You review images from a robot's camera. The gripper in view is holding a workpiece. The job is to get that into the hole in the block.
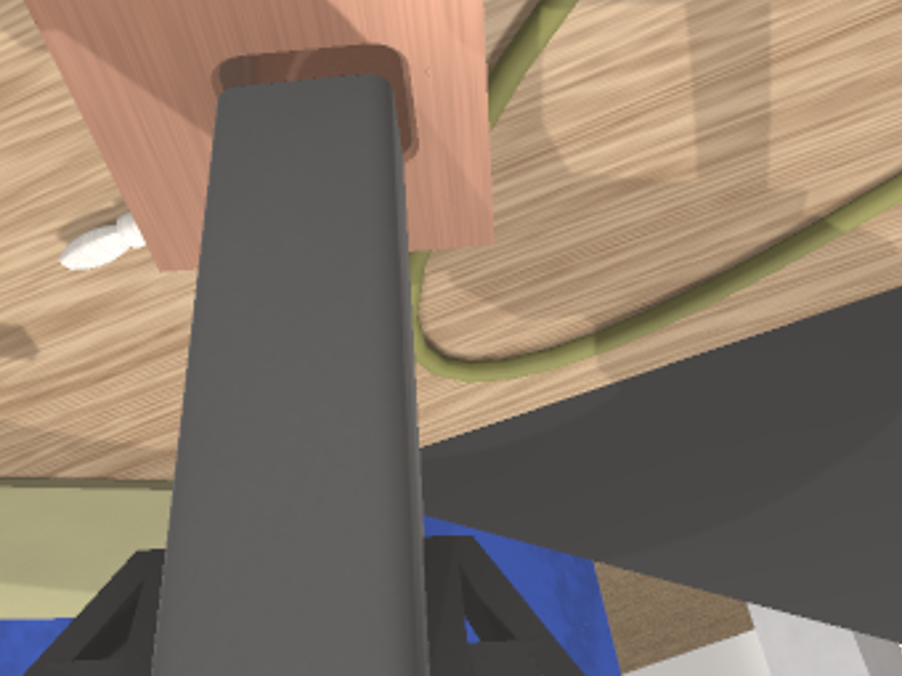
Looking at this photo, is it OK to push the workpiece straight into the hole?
Yes. It's lined up and straight, so slide it straight in.

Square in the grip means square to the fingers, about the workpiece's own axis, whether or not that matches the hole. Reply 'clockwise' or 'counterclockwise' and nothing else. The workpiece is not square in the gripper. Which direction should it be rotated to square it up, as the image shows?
clockwise

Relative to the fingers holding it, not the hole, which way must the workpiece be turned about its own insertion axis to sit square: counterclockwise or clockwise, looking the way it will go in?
Clockwise

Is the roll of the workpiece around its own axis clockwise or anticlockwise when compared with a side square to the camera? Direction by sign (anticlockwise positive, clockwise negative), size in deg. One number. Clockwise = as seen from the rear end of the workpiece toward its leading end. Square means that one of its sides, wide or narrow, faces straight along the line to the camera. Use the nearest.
10
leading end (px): (314, 132)
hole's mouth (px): (319, 115)
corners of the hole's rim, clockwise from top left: (211, 63), (399, 46), (414, 161), (249, 175)
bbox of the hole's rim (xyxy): [211, 46, 414, 175]
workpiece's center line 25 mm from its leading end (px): (310, 320)
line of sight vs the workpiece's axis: 51°

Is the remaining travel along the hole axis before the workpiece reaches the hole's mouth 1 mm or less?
no
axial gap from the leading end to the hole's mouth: 3 mm
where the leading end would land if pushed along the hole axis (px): (315, 115)
